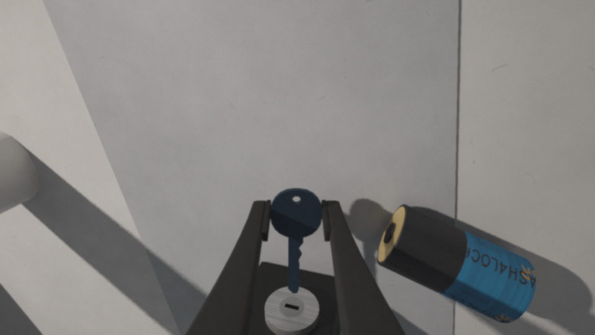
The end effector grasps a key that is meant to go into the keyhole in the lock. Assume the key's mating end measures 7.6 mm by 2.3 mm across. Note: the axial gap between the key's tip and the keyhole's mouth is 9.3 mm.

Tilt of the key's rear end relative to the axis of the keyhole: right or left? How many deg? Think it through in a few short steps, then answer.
Tip at [295, 292]
50 mm back along its center line: [296, 205]
If it were straight, that would be at [294, 212]
The difference has a component of 1.5 px right
At about 2.09 px/mm, that's 1.5 / 2.09 = 0.7 mm
Its rear end leans asin(0.7 / 50) = 1° that way, so its tip points left
Final answer: Right, 1°

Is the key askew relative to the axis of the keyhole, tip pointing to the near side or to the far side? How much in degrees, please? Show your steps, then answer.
Tip at [295, 292]
50 mm back along its center line: [296, 205]
If it were straight, that would be at [294, 212]
The difference has a component of 6.8 px to the far side
At about 1.11 px/mm, that's 6.8 / 1.11 = 6.1 mm
Its rear end leans asin(6.1 / 50) = 7° that way, so its tip points to the near side
Final answer: Near side, 7°

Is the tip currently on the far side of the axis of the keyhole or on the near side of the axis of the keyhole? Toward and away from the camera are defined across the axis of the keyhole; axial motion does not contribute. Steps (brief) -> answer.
Tip at [295, 292], keyhole at [291, 306]
Gap along the axis ≈ 9.3 mm
Pushed straight in, it lands at [295, 304]
Its miss has a component of 2.0 px to the far side
Scale that way ≈ 1.5 px/mm
Offset = 2.0 / 1.5 = 1.3 mm
Final answer: Far side

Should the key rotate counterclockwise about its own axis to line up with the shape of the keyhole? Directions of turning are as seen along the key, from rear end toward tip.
No

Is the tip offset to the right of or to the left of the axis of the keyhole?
Right

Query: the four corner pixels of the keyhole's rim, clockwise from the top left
[285, 303], [299, 306], [298, 310], [284, 306]

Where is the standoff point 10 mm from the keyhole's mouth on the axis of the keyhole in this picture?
[291, 293]

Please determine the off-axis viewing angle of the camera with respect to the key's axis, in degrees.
51°
